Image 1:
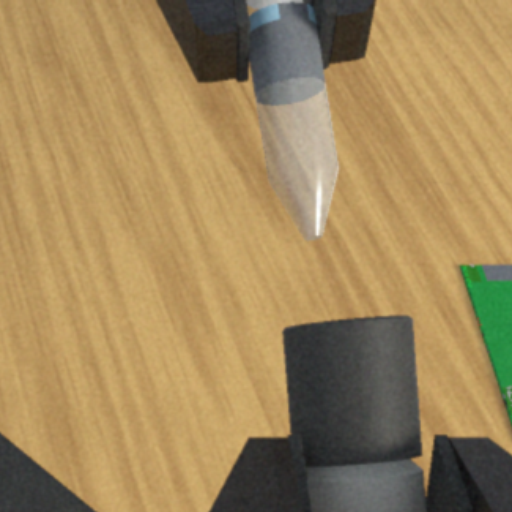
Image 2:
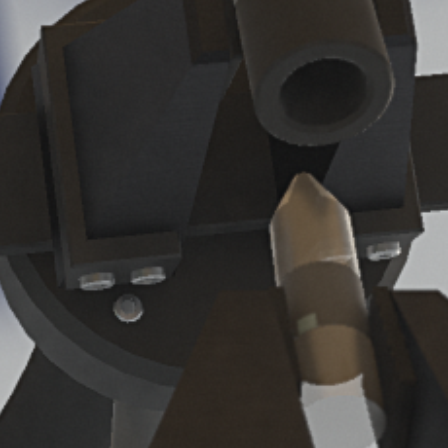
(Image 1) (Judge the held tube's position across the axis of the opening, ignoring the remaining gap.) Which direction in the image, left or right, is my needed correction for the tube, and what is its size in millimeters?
Right, 3.2 mm

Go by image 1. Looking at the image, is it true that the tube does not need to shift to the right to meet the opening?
No

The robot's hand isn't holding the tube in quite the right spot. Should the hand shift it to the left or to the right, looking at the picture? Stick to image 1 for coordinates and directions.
It should shift it to the right.

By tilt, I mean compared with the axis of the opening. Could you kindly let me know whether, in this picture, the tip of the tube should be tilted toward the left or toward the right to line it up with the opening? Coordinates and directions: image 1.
The tip should be tilted toward the left.

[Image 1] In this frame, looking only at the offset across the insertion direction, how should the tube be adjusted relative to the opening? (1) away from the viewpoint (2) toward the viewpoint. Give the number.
1

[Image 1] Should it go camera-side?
No.

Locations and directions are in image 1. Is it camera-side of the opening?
Yes.

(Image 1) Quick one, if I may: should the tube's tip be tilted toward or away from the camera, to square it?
Away

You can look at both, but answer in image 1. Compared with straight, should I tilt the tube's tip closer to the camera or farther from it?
Farther from the camera.
